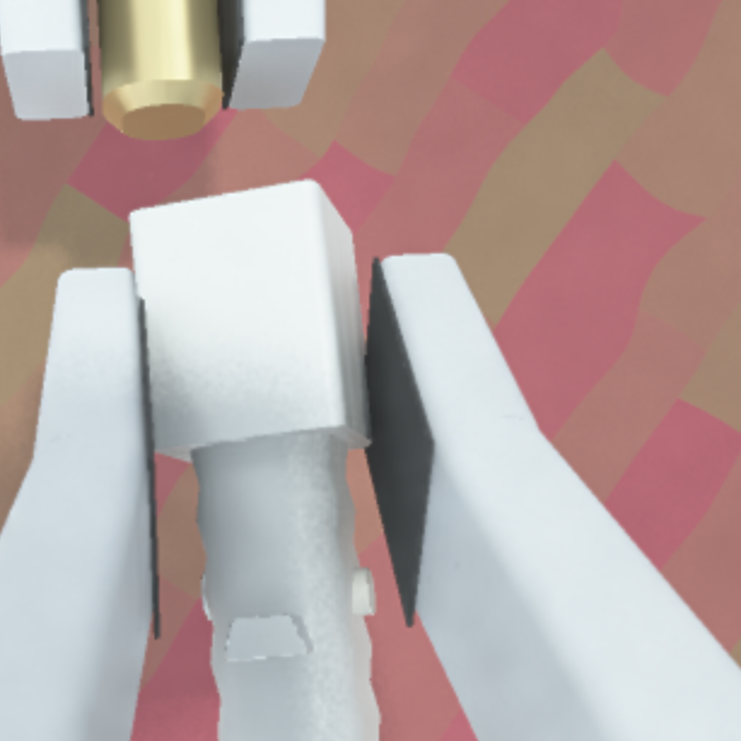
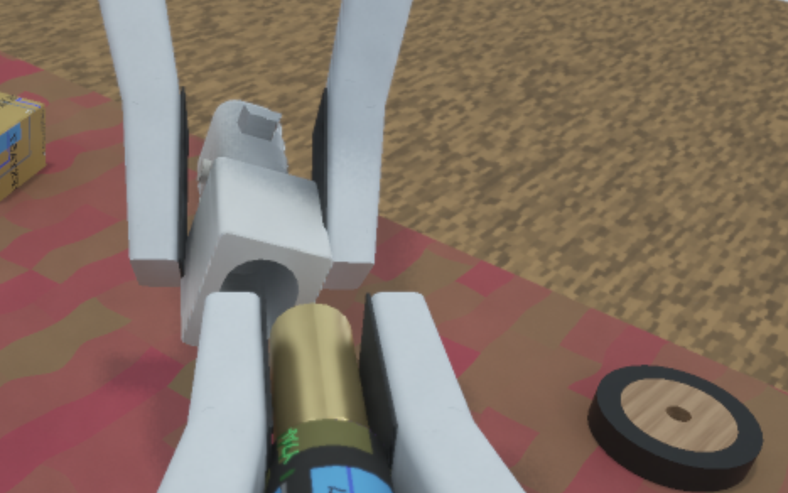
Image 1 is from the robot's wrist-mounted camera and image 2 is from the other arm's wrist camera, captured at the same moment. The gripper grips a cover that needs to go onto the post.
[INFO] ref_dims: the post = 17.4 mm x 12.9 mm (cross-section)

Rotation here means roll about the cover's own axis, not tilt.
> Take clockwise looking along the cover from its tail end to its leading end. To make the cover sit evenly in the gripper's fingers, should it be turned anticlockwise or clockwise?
clockwise
